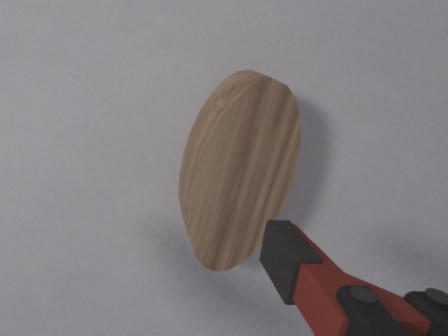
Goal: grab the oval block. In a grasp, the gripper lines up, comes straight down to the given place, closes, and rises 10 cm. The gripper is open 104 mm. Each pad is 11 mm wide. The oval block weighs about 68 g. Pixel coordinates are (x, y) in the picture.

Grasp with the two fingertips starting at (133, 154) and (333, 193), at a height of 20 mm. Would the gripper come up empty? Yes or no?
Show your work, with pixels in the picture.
Way in: clear.
The fingers overlap it by 11 mm from their tips.
Width at the pads: 45 mm
Once gripped, the pads press on it head-on.
Weight: about 68 g
Center of mass: (232, 171), 0 mm horizontally from the middle of where it's gripped
The pads can hold that.
Answer: No
